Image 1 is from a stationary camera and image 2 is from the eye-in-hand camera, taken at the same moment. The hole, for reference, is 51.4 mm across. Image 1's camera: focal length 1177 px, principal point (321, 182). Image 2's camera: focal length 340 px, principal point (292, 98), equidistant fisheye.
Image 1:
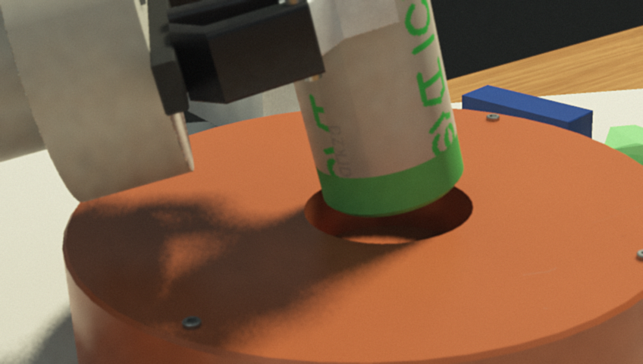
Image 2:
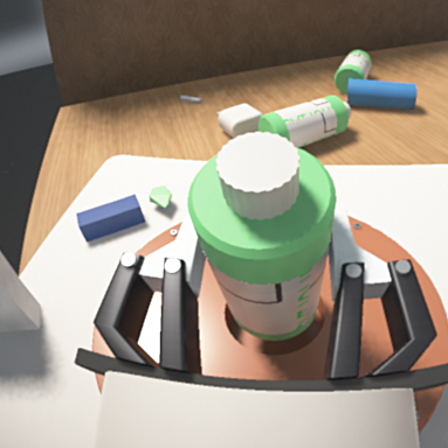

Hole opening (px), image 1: (388, 206)
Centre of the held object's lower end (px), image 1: (394, 185)
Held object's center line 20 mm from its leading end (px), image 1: (380, 125)
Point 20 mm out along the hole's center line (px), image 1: (386, 145)
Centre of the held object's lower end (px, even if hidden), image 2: (274, 301)
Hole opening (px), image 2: (274, 311)
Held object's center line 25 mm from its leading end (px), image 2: (271, 282)
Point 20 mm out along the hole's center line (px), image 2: (272, 291)
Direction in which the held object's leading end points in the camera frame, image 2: [0.00, 0.81, 0.58]
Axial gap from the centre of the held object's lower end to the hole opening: 7 mm
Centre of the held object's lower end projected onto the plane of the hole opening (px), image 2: (274, 307)
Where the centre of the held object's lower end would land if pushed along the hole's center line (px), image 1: (394, 206)
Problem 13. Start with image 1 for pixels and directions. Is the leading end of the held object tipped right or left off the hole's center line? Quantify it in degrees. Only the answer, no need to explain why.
11 deg right
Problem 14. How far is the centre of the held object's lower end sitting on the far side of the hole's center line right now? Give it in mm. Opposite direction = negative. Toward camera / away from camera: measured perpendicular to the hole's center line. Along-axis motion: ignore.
0
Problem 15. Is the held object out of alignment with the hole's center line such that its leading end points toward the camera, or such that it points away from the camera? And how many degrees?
2 deg away
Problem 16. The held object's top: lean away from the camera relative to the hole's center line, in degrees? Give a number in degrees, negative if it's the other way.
-2
